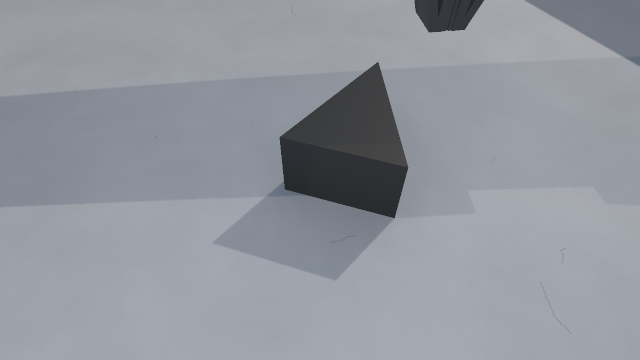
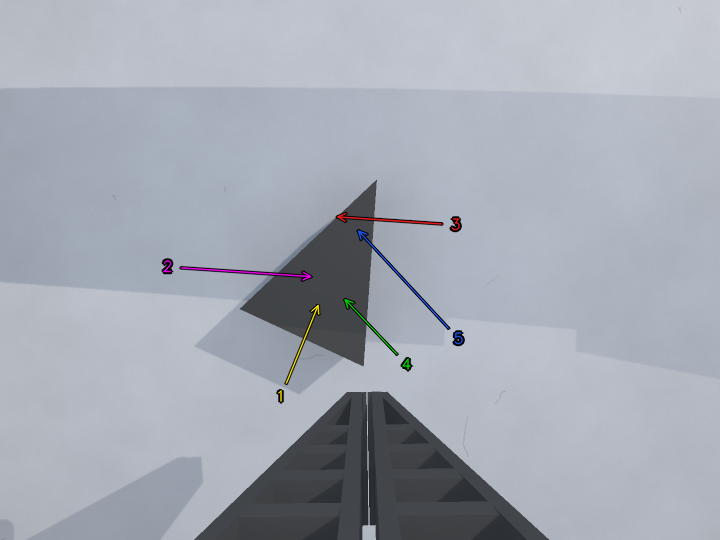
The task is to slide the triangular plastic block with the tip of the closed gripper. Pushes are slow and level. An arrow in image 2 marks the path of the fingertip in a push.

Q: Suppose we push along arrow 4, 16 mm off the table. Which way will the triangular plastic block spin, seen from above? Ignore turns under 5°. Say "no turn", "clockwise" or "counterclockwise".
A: clockwise

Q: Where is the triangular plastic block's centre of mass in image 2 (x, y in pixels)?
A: [329, 280]
